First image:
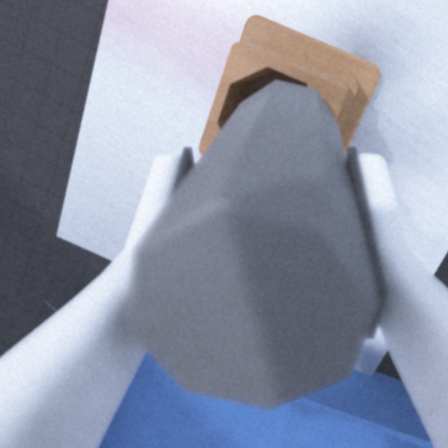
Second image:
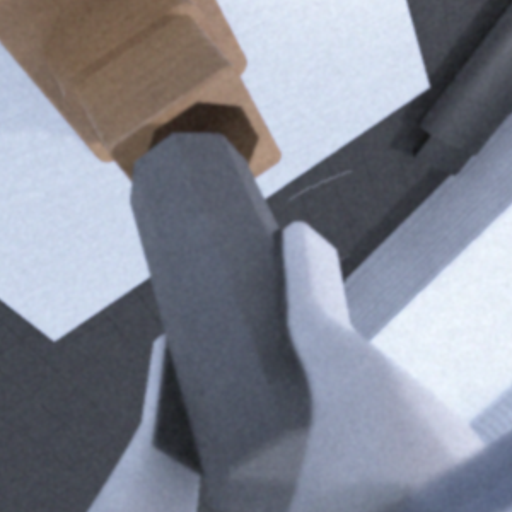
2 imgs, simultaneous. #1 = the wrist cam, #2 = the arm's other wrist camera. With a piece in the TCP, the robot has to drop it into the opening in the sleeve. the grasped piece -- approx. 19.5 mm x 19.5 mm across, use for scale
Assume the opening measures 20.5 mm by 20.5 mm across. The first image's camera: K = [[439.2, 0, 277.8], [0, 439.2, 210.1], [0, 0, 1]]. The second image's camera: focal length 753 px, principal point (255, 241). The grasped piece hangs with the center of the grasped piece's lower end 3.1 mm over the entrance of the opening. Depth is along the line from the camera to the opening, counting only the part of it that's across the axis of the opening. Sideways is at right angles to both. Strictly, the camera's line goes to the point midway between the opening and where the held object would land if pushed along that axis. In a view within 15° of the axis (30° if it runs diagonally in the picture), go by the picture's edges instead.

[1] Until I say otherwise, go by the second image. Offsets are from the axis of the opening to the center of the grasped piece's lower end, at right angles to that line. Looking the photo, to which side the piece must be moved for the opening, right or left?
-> Right

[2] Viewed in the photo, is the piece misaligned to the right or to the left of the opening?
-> Left

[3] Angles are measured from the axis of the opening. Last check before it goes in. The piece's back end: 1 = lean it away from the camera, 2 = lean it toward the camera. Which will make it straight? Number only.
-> 1

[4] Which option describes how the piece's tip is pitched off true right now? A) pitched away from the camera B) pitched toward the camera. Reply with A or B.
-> A

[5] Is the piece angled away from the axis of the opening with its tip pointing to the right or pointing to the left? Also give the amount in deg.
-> 7.7° right

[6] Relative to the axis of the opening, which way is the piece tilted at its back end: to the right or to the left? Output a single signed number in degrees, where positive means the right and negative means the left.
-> -7.7

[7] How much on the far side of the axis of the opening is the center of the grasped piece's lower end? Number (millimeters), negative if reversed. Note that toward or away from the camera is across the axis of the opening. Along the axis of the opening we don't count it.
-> 0.1

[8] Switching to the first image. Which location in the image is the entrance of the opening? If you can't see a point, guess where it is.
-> (268, 122)

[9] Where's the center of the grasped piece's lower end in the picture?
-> (285, 133)

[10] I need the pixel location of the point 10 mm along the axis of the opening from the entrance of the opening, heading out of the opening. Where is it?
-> (258, 129)

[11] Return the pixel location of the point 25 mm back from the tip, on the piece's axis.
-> (276, 176)

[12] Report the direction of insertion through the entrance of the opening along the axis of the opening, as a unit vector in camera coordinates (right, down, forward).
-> [0.17, -0.32, 0.93]

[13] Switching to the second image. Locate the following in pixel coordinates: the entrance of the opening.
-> (201, 155)

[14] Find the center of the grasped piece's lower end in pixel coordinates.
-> (187, 179)

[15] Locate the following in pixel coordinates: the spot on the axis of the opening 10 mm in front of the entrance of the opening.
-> (224, 188)

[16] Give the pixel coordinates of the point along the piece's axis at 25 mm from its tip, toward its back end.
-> (226, 281)

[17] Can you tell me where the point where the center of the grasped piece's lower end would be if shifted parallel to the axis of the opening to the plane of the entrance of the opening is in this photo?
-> (181, 169)

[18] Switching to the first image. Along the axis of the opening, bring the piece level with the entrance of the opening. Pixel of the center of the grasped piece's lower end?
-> (287, 130)
